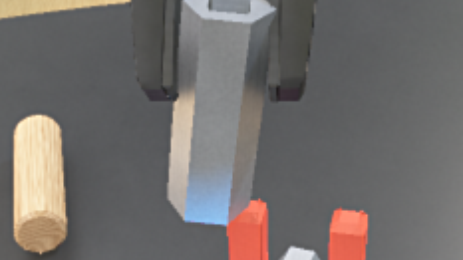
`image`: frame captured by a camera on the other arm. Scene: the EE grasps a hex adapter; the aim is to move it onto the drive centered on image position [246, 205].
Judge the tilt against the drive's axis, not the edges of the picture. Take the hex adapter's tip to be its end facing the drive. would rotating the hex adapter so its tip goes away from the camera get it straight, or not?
yes
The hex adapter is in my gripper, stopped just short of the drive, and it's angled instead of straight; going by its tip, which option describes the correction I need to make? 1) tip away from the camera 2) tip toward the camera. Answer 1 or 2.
1
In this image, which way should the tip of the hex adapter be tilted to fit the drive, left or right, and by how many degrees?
Right, 7.7 degrees
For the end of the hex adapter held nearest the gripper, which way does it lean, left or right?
right
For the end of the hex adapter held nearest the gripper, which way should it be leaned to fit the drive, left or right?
left
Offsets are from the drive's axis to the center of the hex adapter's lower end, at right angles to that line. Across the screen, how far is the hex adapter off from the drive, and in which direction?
7.0 mm to the left
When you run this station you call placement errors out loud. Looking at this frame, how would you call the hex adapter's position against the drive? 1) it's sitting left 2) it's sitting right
1
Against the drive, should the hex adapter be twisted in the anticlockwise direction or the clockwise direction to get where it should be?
clockwise
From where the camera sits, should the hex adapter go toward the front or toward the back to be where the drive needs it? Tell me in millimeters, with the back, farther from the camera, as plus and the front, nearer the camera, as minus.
+1.4 mm
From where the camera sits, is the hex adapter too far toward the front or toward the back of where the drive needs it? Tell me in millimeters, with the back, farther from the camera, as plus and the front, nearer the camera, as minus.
-1.4 mm
